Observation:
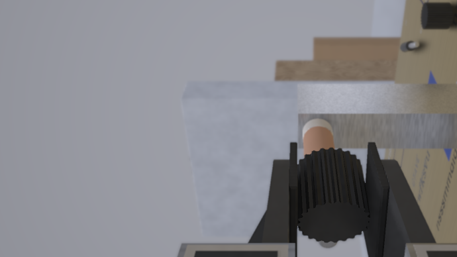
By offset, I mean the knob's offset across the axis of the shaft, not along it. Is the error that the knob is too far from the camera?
No
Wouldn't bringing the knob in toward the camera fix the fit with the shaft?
No
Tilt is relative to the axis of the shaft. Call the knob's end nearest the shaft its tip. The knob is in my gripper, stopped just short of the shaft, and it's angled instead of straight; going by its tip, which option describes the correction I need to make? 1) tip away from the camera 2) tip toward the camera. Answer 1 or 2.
1
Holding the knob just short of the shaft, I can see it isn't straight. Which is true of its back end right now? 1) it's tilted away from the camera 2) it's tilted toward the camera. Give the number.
1
